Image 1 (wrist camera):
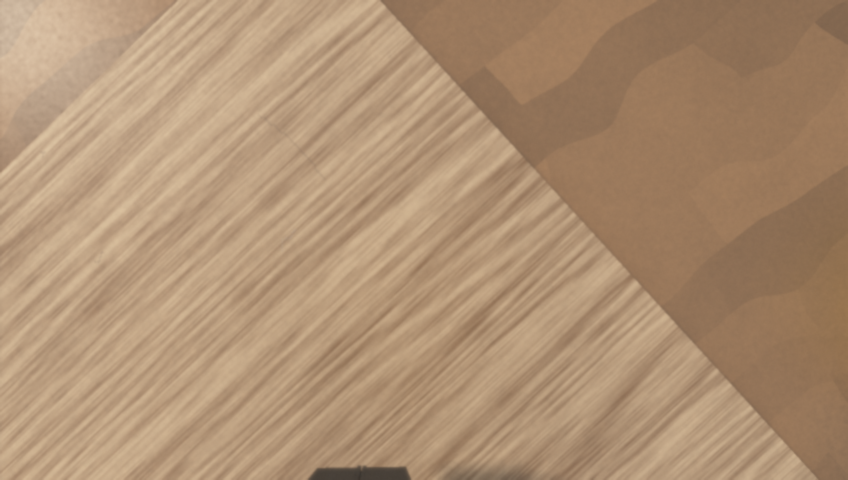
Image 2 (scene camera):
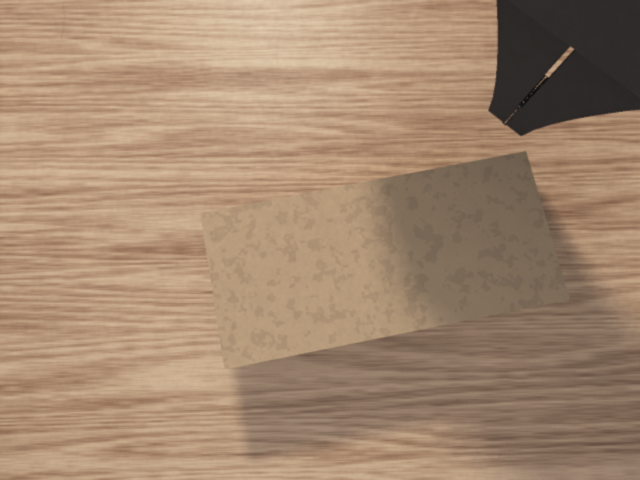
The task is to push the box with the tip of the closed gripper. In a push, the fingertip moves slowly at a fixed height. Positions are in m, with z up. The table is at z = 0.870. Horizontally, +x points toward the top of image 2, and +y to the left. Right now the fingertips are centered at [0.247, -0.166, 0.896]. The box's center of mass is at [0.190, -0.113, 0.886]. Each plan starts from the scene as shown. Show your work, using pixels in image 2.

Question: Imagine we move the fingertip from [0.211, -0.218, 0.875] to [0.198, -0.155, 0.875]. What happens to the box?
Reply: Center of mass: [376, 261]
Path: [627, 215] to [474, 245]
The line of the push goes through the center of mass.
That leaves almost no lever to turn it.
Answer: It slides along with almost no turn.

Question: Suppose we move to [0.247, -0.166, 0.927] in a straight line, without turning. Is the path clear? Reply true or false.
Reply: Path of the gripper's tip: [516, 110] to [556, 65]
Height above the table: 0.026 m to 0.057 m
Nothing is in the way.
Answer: true

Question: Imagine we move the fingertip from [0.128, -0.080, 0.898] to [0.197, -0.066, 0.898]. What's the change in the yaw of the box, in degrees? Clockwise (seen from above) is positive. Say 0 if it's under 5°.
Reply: Center of mass: [376, 261]
Path: [284, 442] to [249, 237]
Looking along the push, its line passes 0.044 m left of the center of mass.
Pushing on the left turns it clockwise.
Answer: 38

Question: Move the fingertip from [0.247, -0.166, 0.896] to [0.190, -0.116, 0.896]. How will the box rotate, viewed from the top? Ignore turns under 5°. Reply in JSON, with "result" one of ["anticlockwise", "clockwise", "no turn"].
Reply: Center of mass: [376, 261]
Path: [516, 110] to [387, 257]
Looking along the push, its line passes 0.002 m left of the center of mass.
The fingertip meets that side 53° from head-on, so it slides along it, and the force ends up left of the center of mass.
That turns it clockwise.
Answer: {"result": "clockwise"}

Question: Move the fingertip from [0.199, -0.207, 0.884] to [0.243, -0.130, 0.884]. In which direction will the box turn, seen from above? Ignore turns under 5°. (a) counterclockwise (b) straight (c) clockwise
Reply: Center of mass: [376, 261]
Path: [618, 241] to [415, 133]
Looking along the push, its line passes 0.055 m right of the center of mass.
Pushing on the right turns it counterclockwise.
Answer: a
